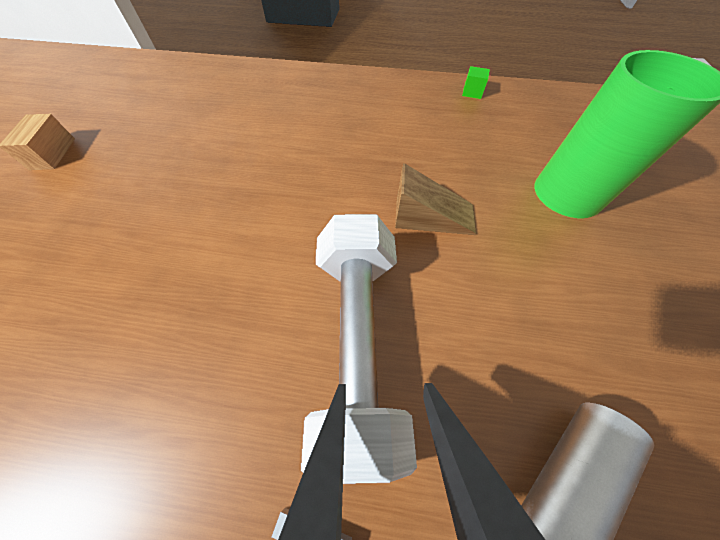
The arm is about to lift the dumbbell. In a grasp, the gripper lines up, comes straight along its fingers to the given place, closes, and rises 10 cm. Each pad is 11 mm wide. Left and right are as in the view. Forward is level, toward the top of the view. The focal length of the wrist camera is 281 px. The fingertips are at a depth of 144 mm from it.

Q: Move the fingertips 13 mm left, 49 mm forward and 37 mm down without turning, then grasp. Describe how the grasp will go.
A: It's held firmly, and lifts cleanly.
